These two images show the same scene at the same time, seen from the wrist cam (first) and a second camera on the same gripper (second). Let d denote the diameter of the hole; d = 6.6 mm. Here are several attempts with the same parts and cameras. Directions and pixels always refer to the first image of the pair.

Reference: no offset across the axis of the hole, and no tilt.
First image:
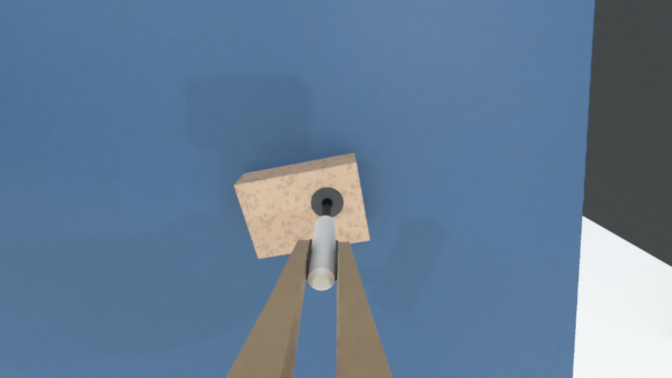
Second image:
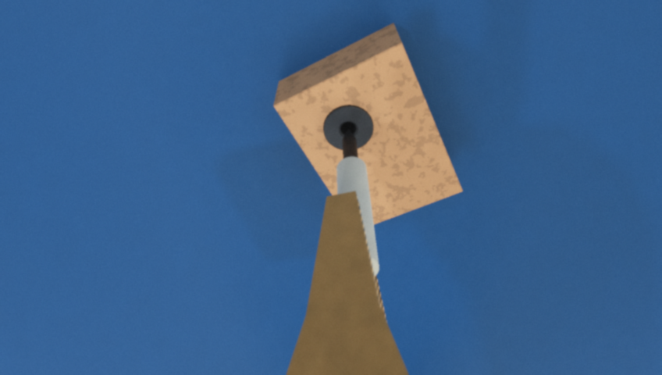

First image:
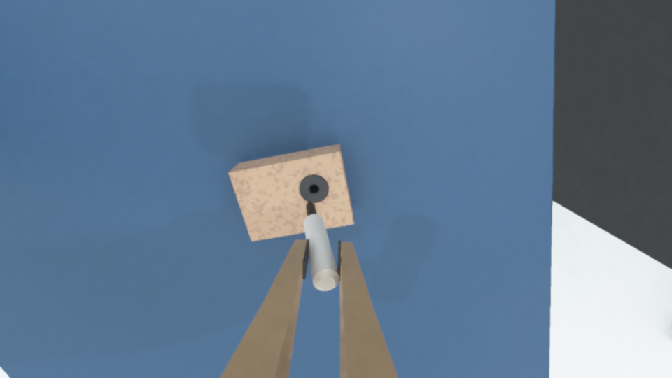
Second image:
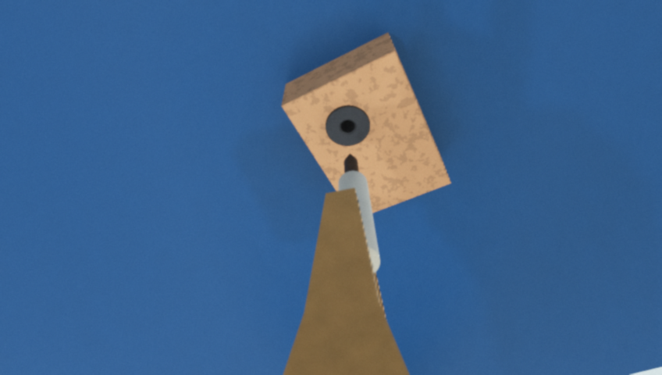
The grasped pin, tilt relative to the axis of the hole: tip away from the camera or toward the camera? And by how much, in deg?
Toward, 0.2°
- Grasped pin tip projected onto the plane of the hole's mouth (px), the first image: (311, 189)
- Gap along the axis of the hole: 21 mm
